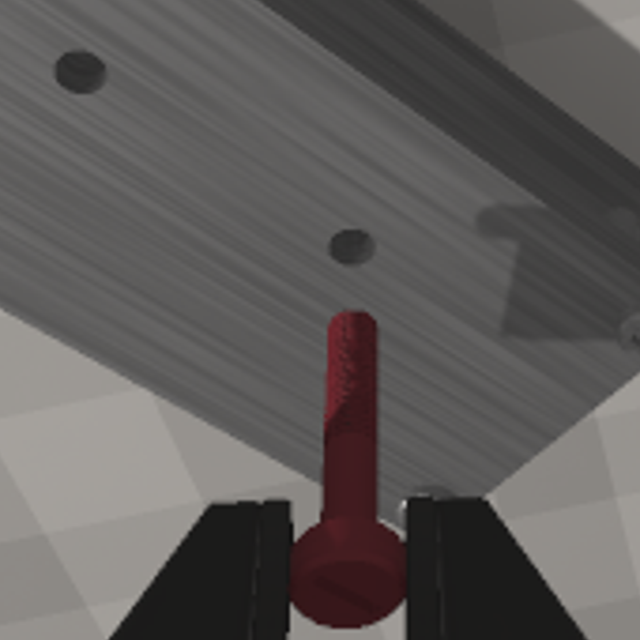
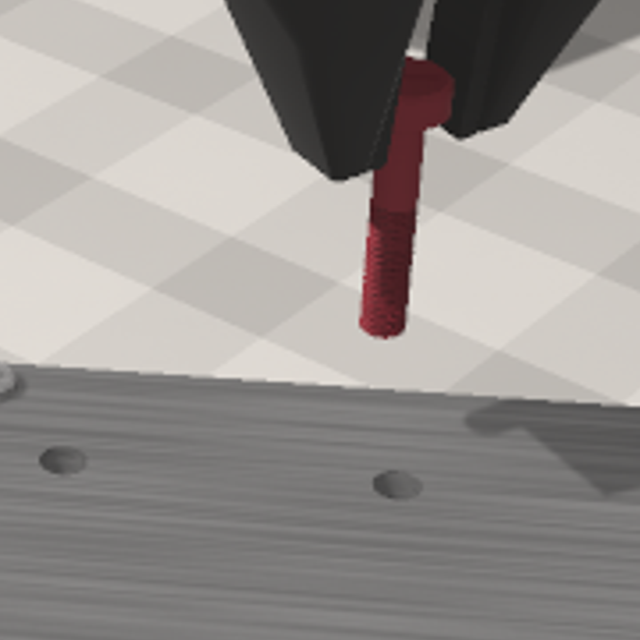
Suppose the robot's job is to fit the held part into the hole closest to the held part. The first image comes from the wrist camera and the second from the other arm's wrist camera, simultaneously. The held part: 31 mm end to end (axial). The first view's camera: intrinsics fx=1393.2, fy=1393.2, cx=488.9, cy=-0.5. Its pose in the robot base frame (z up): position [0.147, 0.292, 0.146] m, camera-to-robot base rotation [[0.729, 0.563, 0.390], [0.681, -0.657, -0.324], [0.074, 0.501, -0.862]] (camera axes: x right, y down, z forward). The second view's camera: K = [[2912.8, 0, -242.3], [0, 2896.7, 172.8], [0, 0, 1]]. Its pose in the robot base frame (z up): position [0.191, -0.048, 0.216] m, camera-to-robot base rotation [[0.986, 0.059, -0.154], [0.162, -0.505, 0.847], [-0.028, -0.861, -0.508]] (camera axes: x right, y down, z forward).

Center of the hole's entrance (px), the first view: [352, 247]
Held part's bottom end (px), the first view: [353, 326]
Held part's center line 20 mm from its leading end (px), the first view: [349, 489]
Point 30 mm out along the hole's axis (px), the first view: [348, 458]
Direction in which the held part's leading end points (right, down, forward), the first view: [-0.07, -0.50, 0.86]
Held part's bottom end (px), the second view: [382, 326]
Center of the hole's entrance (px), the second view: [397, 485]
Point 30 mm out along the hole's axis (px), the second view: [421, 251]
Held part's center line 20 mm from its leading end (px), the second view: [397, 165]
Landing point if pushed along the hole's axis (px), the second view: [369, 461]
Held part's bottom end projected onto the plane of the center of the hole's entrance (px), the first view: [355, 212]

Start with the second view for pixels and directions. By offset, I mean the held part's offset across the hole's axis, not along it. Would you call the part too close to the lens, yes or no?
No
